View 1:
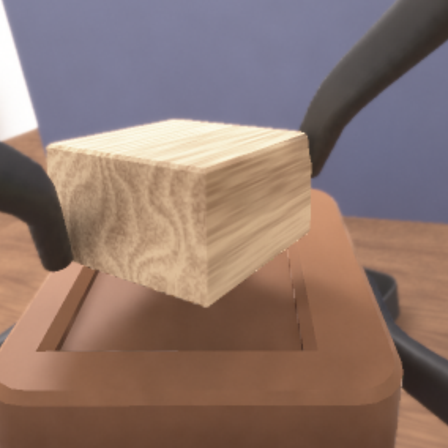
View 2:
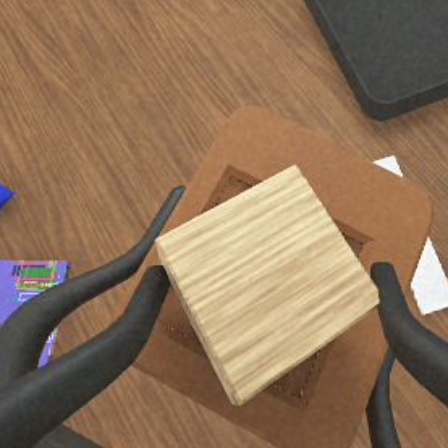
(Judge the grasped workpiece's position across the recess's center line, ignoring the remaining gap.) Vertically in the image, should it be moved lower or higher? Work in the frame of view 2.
Higher
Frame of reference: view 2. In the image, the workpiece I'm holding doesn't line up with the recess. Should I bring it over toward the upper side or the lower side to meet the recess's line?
upper
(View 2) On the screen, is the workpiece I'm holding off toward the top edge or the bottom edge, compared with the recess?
bottom
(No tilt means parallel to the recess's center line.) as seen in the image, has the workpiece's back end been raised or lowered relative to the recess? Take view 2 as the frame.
it's been raised.
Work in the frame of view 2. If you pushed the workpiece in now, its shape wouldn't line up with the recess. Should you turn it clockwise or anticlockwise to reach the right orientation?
Turn it anticlockwise.
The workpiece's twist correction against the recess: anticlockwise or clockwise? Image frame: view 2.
The twist correction is anticlockwise.
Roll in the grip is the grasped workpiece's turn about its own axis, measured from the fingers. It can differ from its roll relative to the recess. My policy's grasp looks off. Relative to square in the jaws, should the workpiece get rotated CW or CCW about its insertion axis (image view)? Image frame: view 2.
CW
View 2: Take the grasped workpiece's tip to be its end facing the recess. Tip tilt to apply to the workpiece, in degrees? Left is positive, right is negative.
-3°
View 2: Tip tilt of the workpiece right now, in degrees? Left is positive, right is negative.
+3°
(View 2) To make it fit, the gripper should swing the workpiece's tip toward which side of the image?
Right
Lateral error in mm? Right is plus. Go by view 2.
-1.3 mm
